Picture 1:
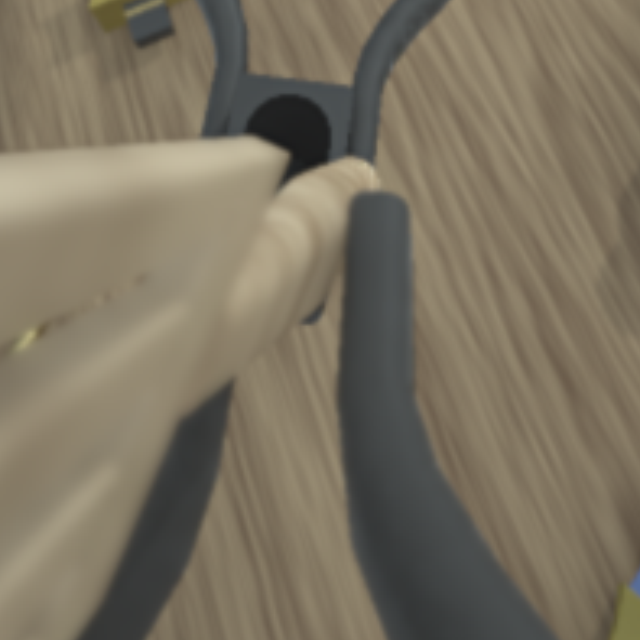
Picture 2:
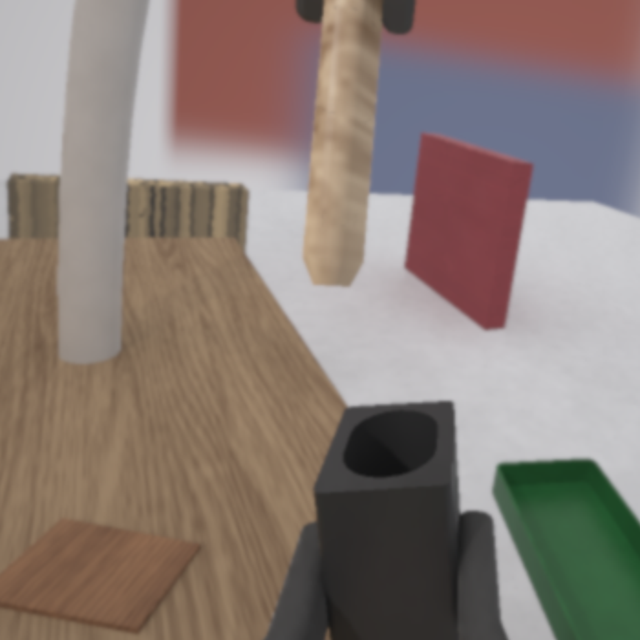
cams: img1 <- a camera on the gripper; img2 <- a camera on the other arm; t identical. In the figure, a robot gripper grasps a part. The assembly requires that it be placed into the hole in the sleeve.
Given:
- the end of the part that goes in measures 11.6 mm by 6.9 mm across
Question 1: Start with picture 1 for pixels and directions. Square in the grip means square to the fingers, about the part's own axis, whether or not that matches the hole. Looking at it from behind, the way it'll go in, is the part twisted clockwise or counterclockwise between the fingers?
clockwise
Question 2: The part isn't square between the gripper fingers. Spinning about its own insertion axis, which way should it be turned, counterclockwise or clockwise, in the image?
counterclockwise
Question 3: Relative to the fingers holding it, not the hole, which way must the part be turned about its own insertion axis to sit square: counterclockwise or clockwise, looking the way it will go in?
Counterclockwise
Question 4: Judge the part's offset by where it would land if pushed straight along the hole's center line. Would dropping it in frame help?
No
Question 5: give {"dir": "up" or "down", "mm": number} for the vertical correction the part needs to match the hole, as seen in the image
{"dir": "up", "mm": 11.0}
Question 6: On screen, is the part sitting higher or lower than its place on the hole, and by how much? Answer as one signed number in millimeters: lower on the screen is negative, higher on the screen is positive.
-11.0 mm
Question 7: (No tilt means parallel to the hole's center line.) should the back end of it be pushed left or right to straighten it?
right
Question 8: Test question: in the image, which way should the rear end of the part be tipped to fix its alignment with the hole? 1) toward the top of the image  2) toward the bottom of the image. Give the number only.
1
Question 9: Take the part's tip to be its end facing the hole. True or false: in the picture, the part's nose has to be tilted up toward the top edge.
False
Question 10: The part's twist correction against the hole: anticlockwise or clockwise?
The twist correction is anticlockwise.
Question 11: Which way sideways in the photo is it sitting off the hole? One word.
right
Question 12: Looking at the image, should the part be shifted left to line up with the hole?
Yes
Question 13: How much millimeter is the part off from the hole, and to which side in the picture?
8.1 mm to the right
